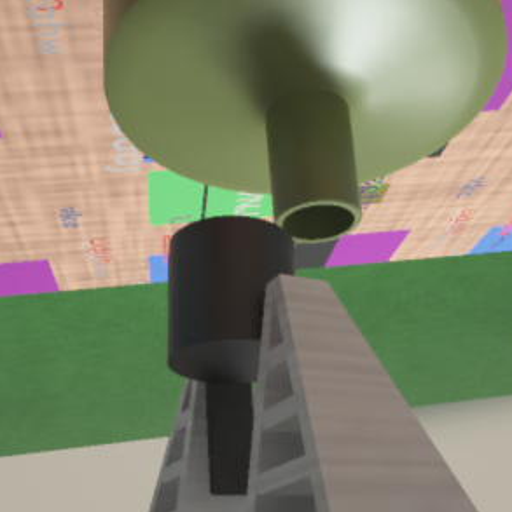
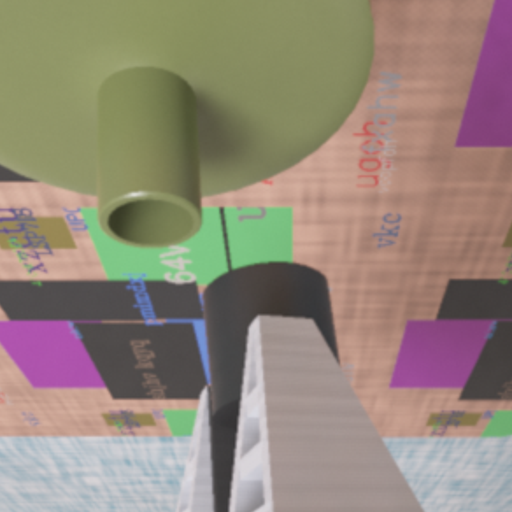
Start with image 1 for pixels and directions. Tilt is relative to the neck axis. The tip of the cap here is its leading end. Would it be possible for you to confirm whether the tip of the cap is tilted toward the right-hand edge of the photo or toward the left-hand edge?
It is tilted toward the right-hand edge.

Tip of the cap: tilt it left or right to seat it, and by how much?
Left by 2°

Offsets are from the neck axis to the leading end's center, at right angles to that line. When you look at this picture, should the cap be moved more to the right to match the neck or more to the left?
right

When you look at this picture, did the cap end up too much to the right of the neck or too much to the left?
left

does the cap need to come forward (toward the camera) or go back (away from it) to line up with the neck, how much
back, 8.5 mm

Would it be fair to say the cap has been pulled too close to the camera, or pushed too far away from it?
pulled
